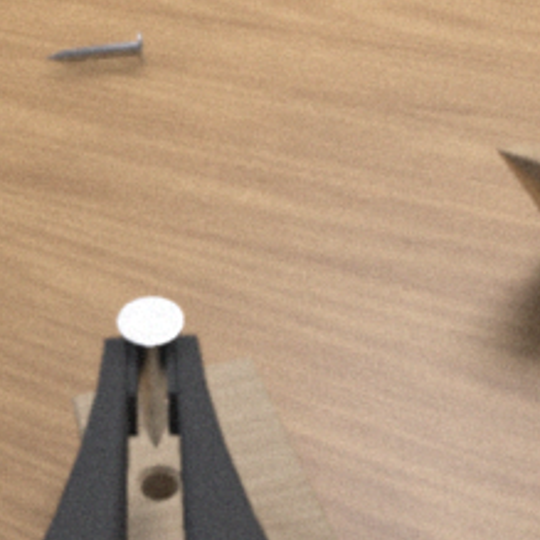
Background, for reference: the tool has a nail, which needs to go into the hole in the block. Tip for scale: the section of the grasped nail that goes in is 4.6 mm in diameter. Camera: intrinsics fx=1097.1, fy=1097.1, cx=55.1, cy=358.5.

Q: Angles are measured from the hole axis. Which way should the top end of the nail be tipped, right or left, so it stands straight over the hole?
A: It should be tipped left.
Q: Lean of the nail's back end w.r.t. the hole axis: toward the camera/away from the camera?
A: Toward
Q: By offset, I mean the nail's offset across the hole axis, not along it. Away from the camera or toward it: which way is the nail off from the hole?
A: away
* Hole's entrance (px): [159, 483]
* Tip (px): [155, 446]
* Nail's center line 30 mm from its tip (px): [150, 332]
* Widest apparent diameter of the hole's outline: 39 px
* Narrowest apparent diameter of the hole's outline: 29 px
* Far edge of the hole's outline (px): [157, 469]
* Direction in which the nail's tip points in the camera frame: [0.09, 0.68, 0.73]
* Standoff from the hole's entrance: 6.9 mm
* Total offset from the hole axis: 2.6 mm
